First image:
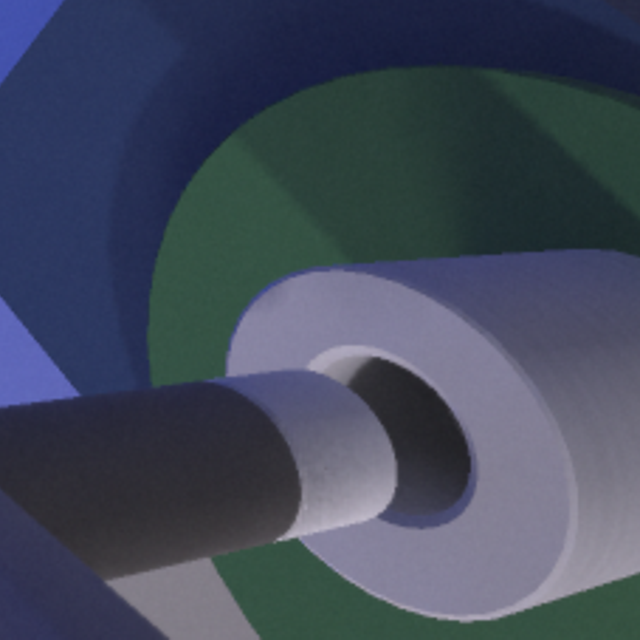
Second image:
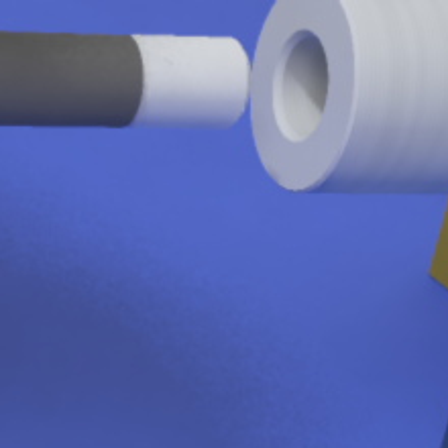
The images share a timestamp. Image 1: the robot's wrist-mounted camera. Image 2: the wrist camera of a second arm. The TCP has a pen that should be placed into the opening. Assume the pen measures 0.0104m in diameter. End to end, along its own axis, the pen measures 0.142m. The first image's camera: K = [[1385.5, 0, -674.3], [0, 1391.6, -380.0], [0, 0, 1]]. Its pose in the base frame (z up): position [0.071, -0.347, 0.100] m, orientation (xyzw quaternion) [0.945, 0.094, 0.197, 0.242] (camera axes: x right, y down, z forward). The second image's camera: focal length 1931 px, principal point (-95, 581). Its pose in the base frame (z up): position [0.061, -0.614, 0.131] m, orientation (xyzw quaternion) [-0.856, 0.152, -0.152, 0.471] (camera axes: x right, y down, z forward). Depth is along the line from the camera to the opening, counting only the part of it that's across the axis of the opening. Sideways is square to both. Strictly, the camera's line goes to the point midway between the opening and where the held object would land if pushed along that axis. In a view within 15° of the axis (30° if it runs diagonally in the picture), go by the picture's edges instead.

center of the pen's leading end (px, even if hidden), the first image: (327, 442)
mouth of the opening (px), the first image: (382, 434)
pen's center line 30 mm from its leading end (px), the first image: (93, 484)
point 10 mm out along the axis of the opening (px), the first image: (316, 446)
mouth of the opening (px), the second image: (299, 86)
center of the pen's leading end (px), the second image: (233, 83)
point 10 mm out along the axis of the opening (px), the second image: (224, 84)
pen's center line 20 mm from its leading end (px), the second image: (77, 80)
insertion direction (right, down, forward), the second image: [0.95, -0.06, 0.32]
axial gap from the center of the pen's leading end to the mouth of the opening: 9 mm
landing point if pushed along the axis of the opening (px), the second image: (298, 85)
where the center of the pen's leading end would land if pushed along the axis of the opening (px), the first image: (383, 432)
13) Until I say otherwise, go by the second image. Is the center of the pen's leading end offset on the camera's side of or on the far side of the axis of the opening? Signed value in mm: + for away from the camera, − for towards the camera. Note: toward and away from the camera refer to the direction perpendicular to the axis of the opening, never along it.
0
